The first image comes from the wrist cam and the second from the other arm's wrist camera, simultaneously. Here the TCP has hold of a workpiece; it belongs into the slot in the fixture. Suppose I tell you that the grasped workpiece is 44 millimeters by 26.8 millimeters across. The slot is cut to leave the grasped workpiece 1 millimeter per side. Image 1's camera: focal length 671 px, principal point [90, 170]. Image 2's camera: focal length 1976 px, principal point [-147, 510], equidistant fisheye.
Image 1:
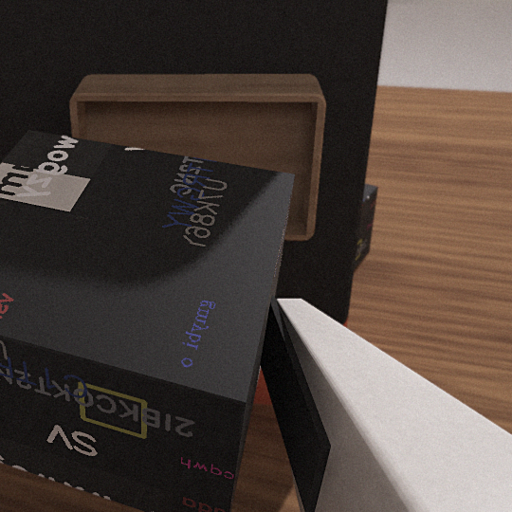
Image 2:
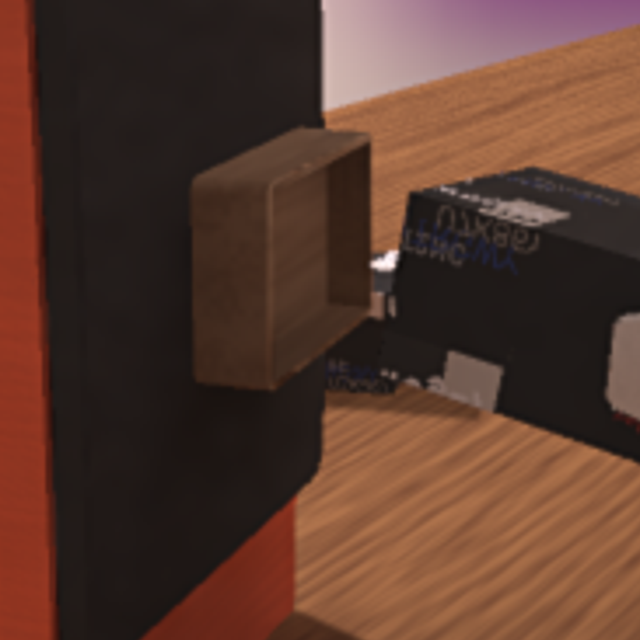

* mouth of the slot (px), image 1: [192, 169]
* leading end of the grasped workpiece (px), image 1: [152, 215]
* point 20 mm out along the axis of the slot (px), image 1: [187, 217]
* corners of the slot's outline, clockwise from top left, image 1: [76, 101], [318, 101], [306, 235], [85, 226]
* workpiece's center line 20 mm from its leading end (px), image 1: [115, 295]
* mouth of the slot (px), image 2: [325, 254]
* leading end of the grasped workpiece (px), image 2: [458, 263]
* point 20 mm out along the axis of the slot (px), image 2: [447, 266]
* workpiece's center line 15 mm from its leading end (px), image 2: [547, 291]
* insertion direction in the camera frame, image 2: [-0.84, -0.14, 0.52]
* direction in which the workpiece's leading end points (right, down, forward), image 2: [-0.73, -0.33, 0.60]
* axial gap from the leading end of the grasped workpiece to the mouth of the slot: 23.4 mm
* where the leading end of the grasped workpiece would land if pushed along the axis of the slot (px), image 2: [313, 249]
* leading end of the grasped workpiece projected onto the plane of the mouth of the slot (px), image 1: [164, 159]

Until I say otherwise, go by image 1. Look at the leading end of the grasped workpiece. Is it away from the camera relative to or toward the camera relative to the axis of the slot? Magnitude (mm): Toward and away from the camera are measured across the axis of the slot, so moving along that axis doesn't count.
toward, 1.2 mm

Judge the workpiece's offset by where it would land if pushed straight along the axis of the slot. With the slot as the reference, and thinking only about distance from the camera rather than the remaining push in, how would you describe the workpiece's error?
Closer to the camera than the target

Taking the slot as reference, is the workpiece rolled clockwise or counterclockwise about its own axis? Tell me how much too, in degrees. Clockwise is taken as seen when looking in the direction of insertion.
clockwise, 4°

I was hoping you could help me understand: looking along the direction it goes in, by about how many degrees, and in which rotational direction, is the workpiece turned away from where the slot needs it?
4° clockwise

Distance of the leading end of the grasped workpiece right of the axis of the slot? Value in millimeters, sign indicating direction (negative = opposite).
-6.0

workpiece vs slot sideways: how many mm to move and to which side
6.0 mm, right

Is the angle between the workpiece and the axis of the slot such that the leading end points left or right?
right

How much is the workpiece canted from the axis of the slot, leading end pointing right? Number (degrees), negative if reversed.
9

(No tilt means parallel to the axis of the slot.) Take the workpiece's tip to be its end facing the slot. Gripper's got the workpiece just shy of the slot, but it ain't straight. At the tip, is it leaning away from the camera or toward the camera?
Toward

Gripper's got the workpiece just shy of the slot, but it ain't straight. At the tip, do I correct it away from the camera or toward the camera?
Away

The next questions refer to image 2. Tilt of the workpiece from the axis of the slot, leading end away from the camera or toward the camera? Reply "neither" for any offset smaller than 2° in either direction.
away
